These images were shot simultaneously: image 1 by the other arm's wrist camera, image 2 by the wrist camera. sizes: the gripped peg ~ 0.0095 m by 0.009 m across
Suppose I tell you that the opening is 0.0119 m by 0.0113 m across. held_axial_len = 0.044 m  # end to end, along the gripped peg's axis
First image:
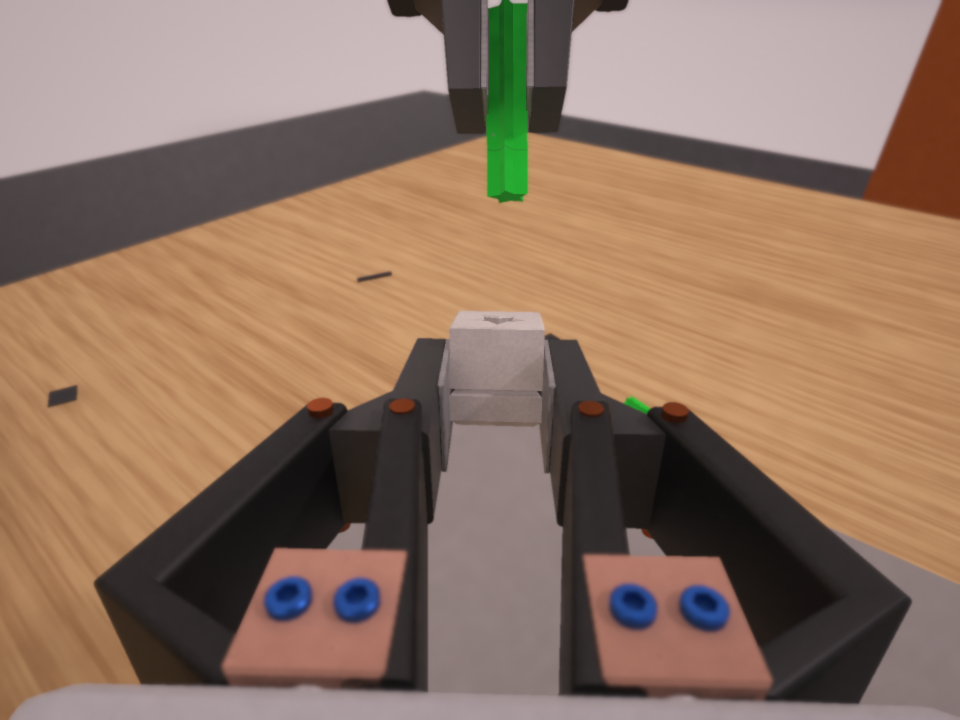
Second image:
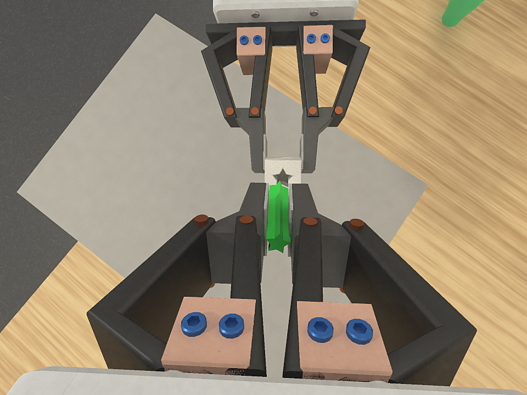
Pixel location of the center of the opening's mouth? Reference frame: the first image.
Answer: (498, 318)

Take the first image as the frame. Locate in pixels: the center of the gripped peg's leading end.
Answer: (508, 197)

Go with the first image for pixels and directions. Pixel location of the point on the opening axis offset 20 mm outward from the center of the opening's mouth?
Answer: (499, 234)

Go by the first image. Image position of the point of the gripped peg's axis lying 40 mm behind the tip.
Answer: (507, 27)

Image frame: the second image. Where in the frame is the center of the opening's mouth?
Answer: (282, 178)

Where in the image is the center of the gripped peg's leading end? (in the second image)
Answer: (278, 189)

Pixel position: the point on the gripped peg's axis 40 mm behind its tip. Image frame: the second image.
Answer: (277, 237)

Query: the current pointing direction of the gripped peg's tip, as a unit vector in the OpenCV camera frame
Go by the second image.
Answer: [0.05, -0.49, 0.87]

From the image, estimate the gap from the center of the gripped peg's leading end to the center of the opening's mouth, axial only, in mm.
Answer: 28.4 mm

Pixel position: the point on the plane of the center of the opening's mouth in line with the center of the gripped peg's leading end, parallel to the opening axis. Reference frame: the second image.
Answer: (279, 179)

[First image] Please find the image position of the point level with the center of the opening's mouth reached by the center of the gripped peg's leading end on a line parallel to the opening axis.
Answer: (505, 318)

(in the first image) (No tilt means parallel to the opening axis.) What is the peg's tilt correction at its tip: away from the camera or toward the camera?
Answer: The tip needs 16° away from the camera.

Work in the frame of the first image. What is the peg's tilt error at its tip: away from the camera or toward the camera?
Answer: The tip is off by 16° toward the camera.

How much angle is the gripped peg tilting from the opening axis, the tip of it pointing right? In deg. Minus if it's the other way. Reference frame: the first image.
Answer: +1

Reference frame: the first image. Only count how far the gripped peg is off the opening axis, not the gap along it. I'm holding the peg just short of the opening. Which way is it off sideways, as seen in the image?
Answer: Right.

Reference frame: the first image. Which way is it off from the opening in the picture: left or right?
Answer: Right

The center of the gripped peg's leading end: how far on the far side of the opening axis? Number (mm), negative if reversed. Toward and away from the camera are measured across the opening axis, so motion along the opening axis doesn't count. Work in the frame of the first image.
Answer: +0.4

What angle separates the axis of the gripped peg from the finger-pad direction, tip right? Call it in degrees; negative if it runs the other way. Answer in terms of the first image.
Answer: 0

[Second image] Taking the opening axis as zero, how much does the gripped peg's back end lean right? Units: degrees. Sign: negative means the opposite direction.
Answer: +1

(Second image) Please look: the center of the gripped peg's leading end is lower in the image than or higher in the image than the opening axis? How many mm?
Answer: lower, 0.4 mm
